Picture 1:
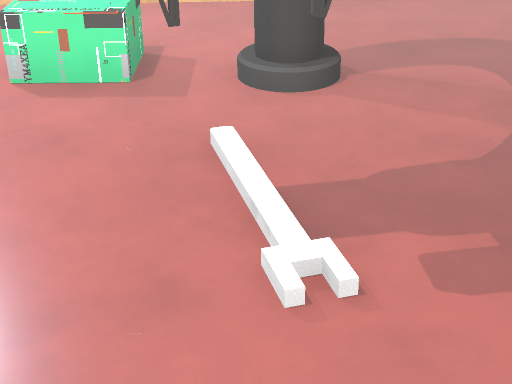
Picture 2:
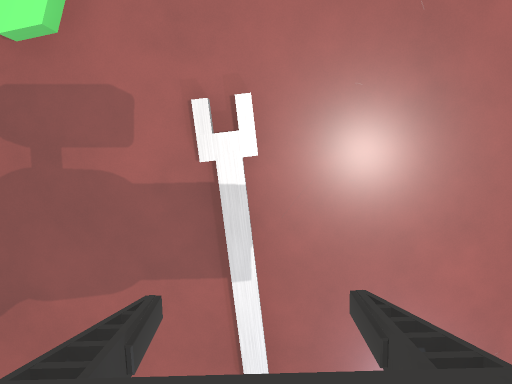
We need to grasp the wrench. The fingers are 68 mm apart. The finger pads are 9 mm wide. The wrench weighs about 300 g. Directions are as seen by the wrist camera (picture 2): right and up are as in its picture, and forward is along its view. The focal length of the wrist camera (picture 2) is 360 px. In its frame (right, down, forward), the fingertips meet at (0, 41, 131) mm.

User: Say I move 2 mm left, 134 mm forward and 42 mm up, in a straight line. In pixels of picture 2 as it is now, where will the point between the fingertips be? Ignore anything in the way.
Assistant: (253, 190)

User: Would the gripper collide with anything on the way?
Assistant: Yes.

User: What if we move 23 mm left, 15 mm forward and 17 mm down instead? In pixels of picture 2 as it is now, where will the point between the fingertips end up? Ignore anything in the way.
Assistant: (198, 333)

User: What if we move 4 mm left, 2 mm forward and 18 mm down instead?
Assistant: (245, 352)

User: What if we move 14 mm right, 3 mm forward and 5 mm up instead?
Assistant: (292, 289)

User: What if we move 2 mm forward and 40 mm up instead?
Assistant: (256, 195)
